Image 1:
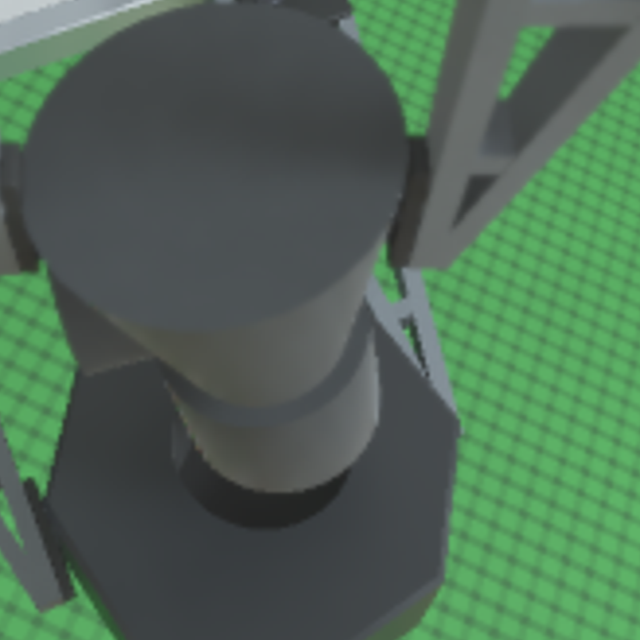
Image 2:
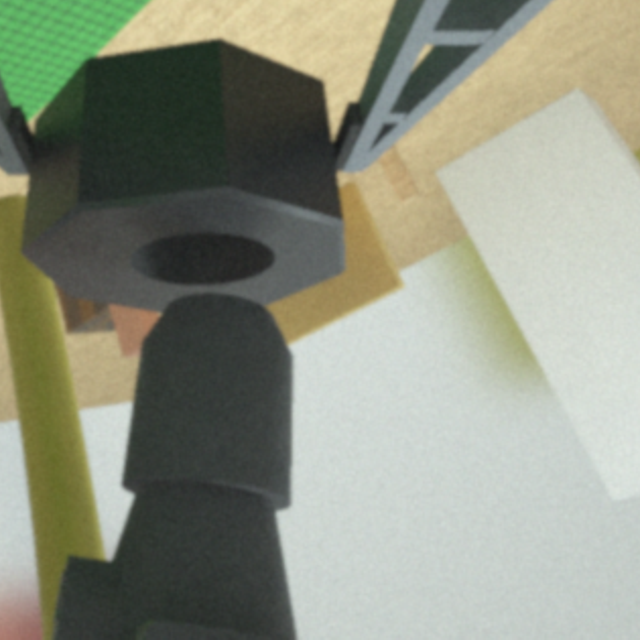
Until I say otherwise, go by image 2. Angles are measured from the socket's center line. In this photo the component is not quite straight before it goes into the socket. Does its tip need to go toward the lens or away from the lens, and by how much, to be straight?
Toward the lens, 6°
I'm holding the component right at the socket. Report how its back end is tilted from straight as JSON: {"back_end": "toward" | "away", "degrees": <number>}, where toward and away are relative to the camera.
{"back_end": "toward", "degrees": 6}
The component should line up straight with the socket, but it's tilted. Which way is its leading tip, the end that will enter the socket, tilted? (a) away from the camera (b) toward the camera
a
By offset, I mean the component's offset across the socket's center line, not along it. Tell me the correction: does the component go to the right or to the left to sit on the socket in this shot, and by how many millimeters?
To the left, 2 millimeters
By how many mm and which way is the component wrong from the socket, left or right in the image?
2 mm right
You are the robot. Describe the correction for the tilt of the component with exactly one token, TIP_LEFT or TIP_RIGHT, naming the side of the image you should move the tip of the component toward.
TIP_LEFT
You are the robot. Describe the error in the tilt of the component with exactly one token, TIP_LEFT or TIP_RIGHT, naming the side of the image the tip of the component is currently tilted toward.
TIP_RIGHT
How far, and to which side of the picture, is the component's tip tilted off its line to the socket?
7° to the right
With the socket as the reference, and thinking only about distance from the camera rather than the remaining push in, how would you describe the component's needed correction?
Closer to the camera
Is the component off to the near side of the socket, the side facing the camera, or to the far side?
far
